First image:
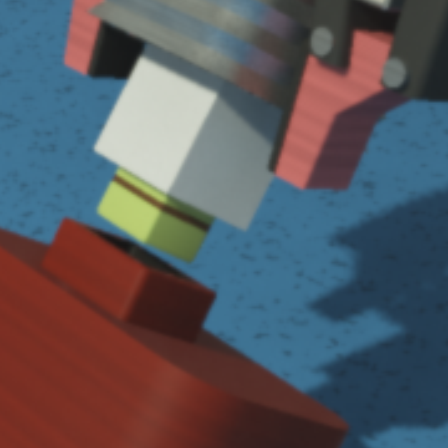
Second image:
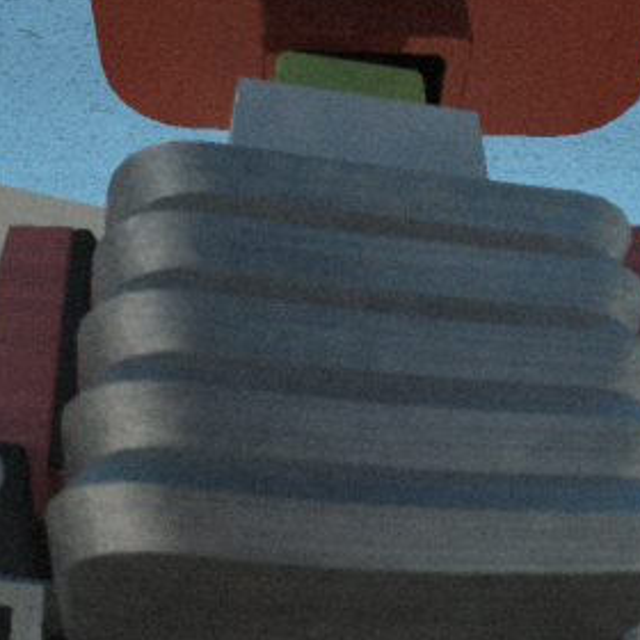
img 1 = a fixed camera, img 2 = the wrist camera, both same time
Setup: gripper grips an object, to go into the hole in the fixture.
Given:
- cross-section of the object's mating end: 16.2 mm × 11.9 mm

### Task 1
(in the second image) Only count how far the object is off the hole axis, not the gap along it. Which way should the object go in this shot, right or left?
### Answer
It should go right.
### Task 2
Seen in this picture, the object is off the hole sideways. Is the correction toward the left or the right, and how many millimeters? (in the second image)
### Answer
Toward the right, 2.6 mm
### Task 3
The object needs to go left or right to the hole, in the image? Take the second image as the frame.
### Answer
Right
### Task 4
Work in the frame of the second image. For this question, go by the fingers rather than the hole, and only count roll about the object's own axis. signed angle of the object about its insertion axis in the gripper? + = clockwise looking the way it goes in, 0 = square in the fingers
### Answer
+11°
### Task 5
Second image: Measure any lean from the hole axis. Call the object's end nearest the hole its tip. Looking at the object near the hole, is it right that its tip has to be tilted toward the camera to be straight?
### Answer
Yes
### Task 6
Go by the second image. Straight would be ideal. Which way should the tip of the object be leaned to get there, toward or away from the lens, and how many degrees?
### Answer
Toward the lens, 2°
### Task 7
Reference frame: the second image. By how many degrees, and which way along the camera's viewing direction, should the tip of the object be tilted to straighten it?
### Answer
2° toward the camera
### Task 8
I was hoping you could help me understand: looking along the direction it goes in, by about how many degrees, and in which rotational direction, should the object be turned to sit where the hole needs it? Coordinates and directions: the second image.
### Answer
9° counterclockwise
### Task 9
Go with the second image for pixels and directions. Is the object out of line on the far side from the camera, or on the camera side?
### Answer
On the camera side, 2.1 mm.
